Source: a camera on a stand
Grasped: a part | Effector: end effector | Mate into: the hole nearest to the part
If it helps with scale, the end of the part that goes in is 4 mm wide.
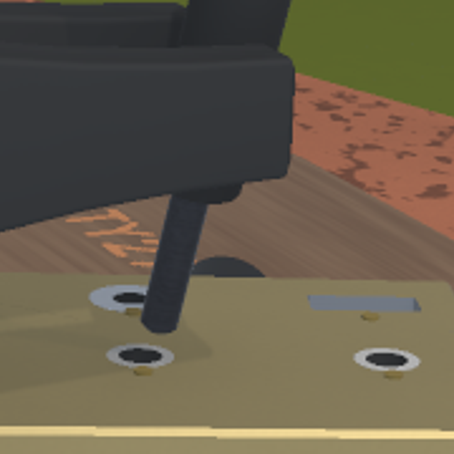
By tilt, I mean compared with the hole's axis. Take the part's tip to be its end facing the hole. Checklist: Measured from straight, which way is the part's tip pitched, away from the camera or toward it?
The tip is pitched 12° away from the camera.

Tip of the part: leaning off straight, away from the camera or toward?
Away

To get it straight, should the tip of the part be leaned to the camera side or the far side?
Lean it 12° to the camera side.

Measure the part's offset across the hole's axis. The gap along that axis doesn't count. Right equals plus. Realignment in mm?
-1.7 mm

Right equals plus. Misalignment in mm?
1.7 mm

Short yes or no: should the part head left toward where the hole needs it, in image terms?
Yes

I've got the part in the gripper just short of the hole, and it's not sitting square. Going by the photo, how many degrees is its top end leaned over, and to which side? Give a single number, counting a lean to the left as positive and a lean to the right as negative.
-10°
